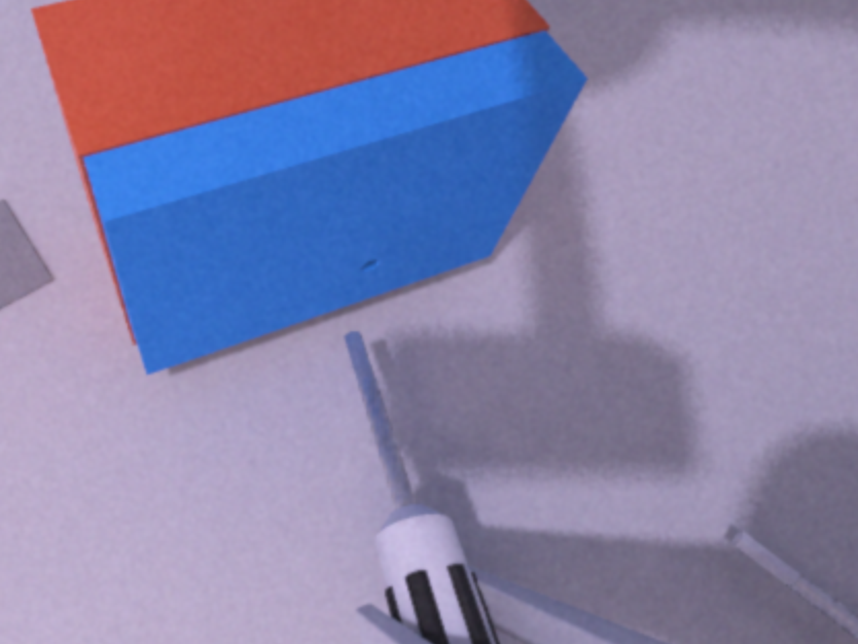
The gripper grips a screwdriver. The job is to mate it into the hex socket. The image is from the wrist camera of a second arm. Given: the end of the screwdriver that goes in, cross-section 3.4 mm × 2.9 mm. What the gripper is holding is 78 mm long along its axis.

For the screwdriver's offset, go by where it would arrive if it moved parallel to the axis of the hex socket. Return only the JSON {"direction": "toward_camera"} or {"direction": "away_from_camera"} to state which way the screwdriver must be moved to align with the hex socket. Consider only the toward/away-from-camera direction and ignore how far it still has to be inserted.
{"direction": "away_from_camera"}
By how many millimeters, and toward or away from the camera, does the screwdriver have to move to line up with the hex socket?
3.7 mm away from the camera.
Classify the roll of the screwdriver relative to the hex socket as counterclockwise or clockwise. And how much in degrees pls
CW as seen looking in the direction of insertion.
Hard to tell from this view: probably between 49° clockwise and 3° counterclockwise. A closer look or another angle would help.
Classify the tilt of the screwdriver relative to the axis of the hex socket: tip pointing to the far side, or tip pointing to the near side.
Far side
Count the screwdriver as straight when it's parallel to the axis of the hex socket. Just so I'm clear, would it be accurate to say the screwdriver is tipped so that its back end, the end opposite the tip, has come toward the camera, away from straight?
Yes
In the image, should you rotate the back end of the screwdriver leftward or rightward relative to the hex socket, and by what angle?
Rightward, 7°
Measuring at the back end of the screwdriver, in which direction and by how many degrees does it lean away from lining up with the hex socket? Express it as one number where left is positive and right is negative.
+7°
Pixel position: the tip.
x=352, y=335
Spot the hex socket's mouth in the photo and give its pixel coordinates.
x=369, y=265
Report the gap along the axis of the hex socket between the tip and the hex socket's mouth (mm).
12.3
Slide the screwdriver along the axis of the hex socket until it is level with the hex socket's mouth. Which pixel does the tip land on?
x=324, y=279
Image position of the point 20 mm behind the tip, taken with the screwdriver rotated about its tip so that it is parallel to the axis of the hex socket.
x=403, y=437
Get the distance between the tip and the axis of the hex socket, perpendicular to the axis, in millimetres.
9.5
